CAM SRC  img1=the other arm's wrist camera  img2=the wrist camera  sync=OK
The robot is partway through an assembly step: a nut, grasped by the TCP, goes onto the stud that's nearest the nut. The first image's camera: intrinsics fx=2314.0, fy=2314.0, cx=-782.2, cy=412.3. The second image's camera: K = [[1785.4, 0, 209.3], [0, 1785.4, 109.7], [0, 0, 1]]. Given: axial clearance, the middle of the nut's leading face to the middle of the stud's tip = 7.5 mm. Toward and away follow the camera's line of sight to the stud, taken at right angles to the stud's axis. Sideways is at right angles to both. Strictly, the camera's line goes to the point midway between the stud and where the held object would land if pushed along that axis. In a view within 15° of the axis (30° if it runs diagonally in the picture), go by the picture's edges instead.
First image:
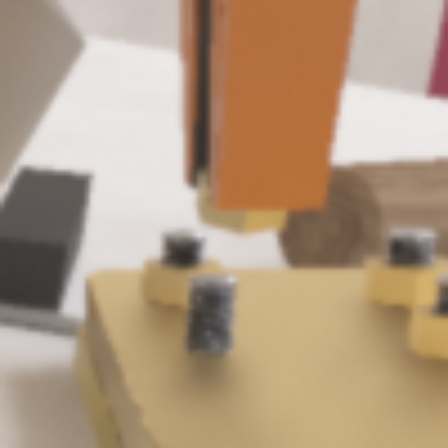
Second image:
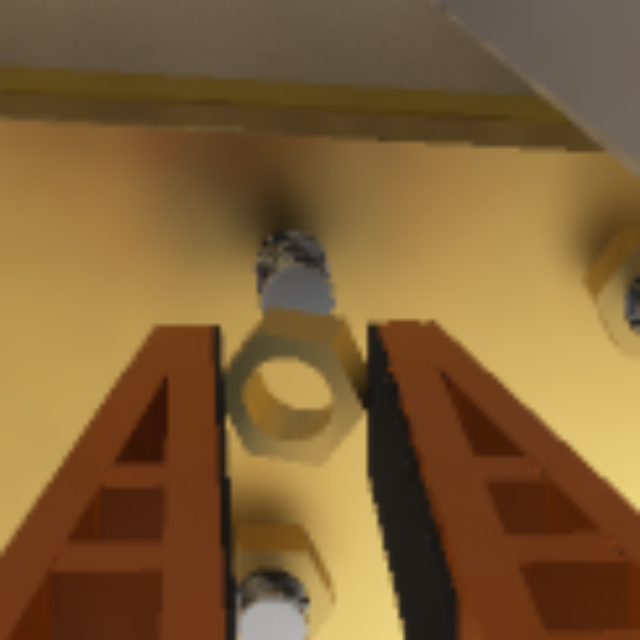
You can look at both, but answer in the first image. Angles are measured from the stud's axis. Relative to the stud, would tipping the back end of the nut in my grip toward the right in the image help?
No
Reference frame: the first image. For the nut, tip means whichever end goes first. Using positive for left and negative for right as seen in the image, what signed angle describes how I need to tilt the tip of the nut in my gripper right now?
-7°
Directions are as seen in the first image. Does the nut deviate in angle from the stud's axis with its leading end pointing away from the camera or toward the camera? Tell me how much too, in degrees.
away, 15°
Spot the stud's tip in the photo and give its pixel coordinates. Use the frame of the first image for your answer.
[212, 277]
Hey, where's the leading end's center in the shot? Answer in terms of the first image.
[238, 217]
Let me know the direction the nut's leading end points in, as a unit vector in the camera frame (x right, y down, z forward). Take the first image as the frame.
[0.05, 0.86, 0.51]
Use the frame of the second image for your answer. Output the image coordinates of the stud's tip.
[297, 301]
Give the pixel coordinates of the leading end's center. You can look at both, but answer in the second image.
[303, 369]
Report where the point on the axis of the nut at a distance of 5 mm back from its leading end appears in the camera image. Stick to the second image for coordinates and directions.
[288, 399]
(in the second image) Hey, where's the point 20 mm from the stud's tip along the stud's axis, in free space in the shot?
[315, 403]
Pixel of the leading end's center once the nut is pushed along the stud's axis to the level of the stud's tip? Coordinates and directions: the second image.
[297, 333]
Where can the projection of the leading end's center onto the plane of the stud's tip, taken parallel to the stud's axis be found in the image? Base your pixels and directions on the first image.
[234, 277]
